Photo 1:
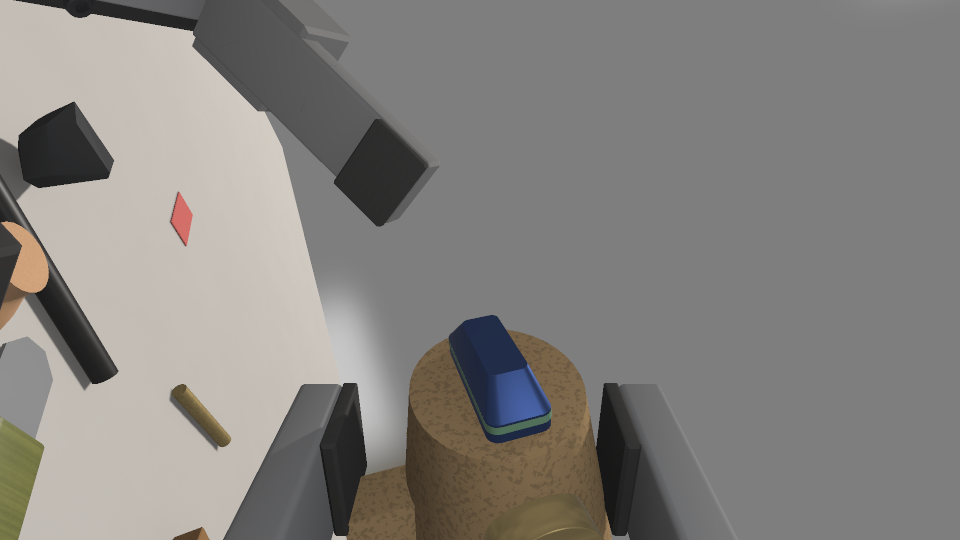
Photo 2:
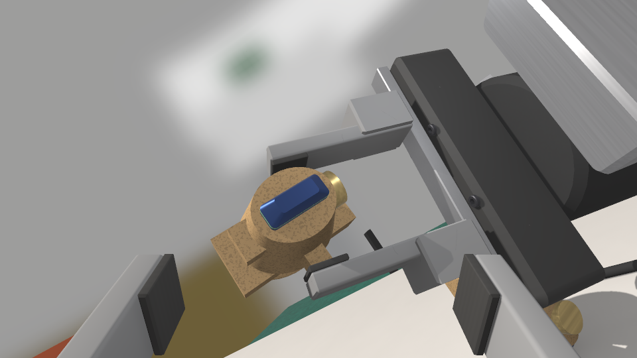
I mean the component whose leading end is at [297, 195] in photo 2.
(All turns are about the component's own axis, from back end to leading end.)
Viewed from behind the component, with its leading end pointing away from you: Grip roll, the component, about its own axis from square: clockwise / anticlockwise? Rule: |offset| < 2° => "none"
clockwise
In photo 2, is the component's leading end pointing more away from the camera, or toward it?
toward
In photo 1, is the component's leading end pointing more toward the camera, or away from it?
toward
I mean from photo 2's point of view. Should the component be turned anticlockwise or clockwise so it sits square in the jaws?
clockwise
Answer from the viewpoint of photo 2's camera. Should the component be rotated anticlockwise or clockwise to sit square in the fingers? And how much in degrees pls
16.5° clockwise
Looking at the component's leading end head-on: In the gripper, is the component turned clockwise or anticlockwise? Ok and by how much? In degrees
16.5° anticlockwise
